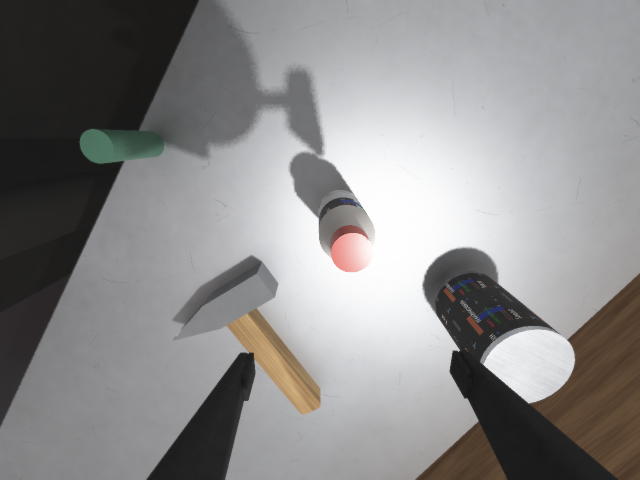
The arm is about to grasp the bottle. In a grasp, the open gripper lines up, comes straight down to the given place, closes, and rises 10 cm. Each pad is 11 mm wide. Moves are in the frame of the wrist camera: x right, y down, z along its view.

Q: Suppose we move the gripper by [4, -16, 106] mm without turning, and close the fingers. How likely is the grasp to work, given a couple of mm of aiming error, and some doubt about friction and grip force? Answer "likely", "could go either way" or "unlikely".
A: unlikely

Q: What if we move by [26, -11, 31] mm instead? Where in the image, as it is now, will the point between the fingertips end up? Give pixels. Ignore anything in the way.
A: [396, 316]

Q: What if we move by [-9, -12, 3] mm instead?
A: [329, 330]

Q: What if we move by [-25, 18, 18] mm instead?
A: [294, 385]

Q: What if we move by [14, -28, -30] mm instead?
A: [406, 310]

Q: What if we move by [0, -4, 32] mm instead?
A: [346, 329]

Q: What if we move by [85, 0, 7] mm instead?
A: [544, 355]

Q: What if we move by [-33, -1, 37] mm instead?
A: [283, 333]
